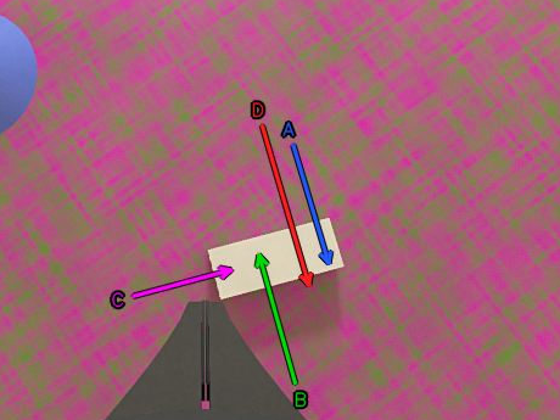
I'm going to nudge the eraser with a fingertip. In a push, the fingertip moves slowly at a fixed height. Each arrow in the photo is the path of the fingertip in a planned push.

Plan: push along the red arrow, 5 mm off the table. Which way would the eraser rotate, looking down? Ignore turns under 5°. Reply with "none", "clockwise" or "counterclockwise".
clockwise
